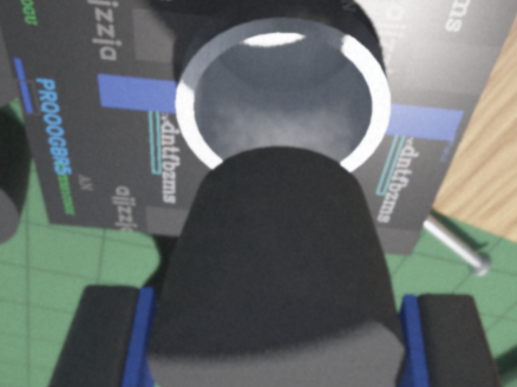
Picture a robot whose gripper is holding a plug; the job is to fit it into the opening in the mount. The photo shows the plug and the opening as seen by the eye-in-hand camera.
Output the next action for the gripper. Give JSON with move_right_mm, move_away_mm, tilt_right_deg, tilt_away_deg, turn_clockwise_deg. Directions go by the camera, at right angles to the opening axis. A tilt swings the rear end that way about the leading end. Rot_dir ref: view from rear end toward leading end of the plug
{"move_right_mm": 0.0, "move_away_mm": -0.1, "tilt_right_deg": 0, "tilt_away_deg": 0, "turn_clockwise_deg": 0}
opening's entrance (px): [282, 114]
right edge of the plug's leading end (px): [365, 213]
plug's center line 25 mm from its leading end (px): [276, 343]
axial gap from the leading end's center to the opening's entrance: 24.3 mm
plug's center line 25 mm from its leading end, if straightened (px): [277, 343]
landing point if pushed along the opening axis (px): [282, 115]
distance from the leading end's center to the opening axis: 0.1 mm
